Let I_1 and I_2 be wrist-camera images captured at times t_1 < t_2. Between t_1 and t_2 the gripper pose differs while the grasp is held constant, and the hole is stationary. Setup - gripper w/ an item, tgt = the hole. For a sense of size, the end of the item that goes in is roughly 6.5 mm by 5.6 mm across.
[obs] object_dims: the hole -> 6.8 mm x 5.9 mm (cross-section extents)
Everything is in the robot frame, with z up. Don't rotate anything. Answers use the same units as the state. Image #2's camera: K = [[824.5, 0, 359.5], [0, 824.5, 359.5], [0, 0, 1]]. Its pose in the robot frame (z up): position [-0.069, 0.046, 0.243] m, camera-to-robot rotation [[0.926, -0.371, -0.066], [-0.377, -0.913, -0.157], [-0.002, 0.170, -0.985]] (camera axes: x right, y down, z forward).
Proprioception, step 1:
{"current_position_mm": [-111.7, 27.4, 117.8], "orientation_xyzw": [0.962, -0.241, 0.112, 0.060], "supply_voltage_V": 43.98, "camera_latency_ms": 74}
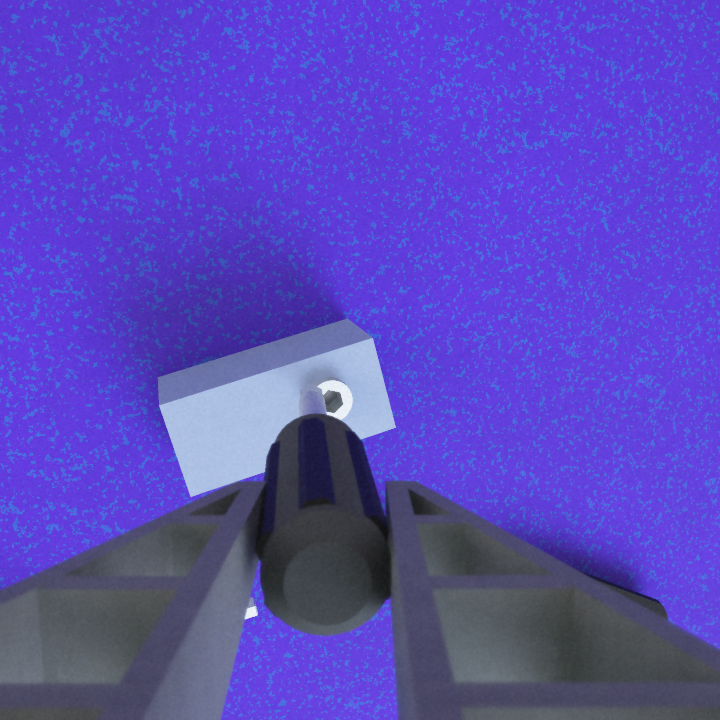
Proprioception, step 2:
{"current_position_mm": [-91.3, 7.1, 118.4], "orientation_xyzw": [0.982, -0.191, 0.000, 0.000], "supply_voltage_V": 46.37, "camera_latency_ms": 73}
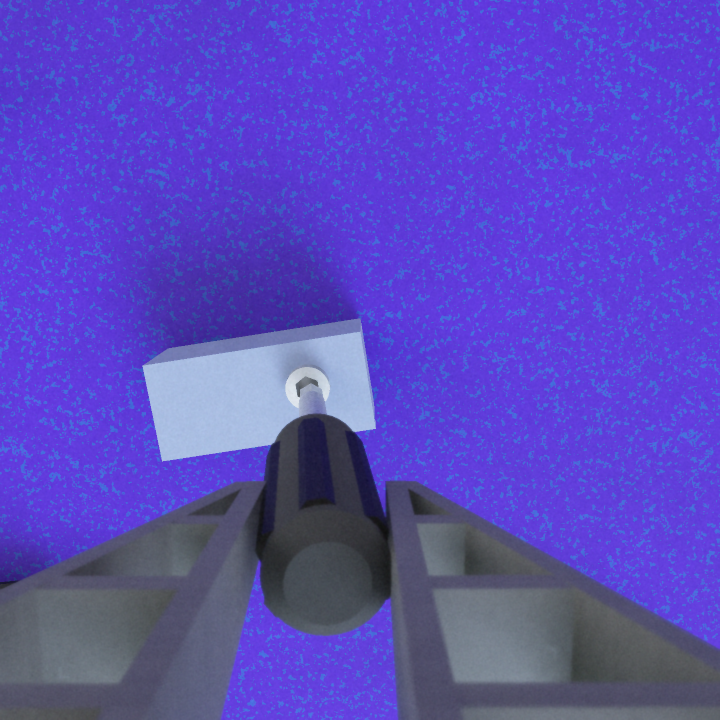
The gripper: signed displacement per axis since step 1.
[20.4, -20.3, 0.6]

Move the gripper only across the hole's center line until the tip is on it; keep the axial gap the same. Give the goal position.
[-91.9, 8.5, 118.4]

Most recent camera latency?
73 ms

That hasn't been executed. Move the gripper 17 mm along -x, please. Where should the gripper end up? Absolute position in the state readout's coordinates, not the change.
[-108.3, 7.1, 118.4]
